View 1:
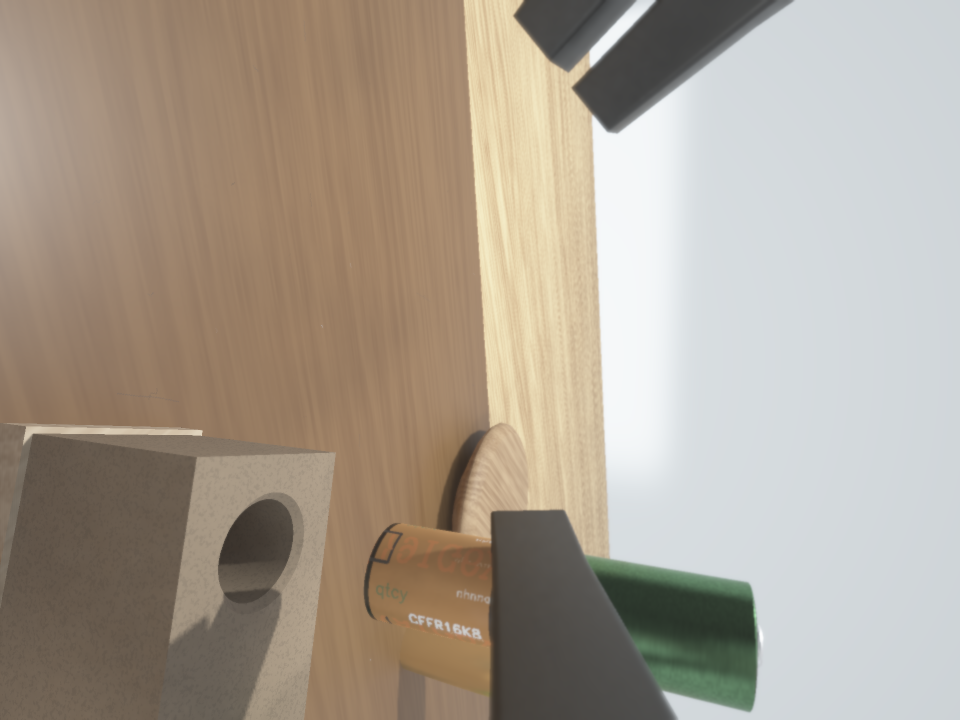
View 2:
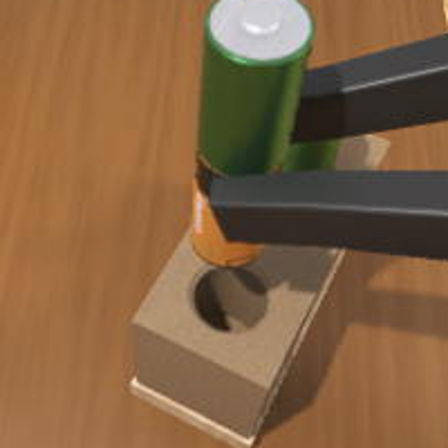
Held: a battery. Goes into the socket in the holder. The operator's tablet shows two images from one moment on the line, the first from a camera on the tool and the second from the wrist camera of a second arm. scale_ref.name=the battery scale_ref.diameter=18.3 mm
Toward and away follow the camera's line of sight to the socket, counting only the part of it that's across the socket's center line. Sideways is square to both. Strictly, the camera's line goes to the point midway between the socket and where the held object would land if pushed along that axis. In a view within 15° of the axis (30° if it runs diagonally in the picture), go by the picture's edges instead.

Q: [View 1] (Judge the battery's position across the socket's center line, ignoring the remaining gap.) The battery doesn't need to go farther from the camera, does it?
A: No, it doesn't.
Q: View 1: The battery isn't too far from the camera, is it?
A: Yes, it is.
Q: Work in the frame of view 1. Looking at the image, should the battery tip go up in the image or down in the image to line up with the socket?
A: Down
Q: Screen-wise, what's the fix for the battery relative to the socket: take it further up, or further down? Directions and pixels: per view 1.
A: Take it further down on the screen.
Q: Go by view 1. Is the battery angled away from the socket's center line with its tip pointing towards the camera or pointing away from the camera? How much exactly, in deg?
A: 0 degrees
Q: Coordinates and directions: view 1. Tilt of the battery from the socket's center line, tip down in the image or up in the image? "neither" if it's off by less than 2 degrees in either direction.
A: neither
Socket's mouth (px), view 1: (265, 551)
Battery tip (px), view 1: (387, 569)
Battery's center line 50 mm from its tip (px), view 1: (650, 624)
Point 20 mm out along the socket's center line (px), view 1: (344, 568)
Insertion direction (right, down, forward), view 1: [-0.93, -0.04, 0.36]
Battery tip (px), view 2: (227, 237)
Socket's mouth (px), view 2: (231, 295)
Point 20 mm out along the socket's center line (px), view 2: (238, 258)
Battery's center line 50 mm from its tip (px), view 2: (250, 89)
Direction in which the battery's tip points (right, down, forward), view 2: [0.00, 0.48, 0.88]
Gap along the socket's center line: 27.8 mm
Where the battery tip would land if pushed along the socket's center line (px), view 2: (219, 290)
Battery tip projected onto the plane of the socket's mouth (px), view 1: (277, 546)
